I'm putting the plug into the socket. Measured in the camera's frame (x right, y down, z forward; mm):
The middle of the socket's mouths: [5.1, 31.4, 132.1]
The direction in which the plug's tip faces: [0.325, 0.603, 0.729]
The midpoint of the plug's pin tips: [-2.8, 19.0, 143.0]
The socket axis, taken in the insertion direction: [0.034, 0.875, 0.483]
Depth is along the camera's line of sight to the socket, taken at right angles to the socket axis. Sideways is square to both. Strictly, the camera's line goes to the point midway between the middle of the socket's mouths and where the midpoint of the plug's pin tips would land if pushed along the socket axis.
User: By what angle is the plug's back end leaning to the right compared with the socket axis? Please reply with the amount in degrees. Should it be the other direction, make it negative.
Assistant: -18

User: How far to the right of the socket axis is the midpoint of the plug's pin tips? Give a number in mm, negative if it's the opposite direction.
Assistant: -7.5

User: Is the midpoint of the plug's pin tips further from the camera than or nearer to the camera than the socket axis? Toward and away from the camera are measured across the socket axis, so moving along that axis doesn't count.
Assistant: further

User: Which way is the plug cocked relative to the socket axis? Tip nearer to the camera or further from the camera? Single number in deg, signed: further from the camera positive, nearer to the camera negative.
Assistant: 21
